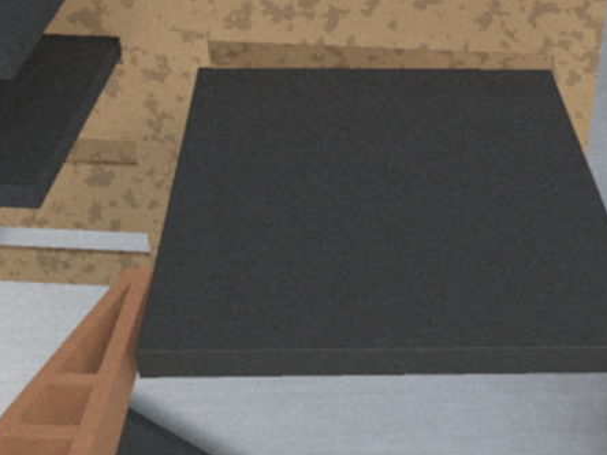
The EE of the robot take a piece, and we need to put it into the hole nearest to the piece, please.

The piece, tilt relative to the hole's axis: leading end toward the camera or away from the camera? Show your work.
If it were straight, the piece would be seen about 27° from end-on
It's seen about 23° from end-on
Its rear end leans 27 - 23 = 4° toward the camera, so its leading end points away from the camera
Final answer: away
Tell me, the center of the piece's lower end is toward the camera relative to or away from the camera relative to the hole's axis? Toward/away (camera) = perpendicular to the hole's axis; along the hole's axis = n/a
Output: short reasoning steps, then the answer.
Leading end at (375, 78), hole at (379, 62)
Gap along the axis ≈ 10.6 mm
Pushed straight in, it lands at (379, 54)
Its miss has a component of 7.4 px toward the camera
Scale that way ≈ 4.44 px/mm
Offset = 7.4 / 4.44 = 1.7 mm
Final answer: toward
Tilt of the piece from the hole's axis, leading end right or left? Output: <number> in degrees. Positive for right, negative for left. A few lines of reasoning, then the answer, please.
Leading end at (375, 78)
50 mm back along its center line: (386, 200)
If it were straight, that would be at (354, 217)
The difference has a component of 28.7 px right
At about 6.04 px/mm, that's 28.7 / 6.04 = 4.8 mm
Its rear end leans asin(4.8 / 50) = 6° that way, so its leading end points left
Final answer: -6
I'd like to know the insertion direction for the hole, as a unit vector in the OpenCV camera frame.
[0.05, -0.63, 0.77]
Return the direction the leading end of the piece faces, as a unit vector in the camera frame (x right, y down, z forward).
[-0.06, -0.58, 0.81]
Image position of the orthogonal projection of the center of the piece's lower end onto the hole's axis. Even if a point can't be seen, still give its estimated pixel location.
(376, 86)
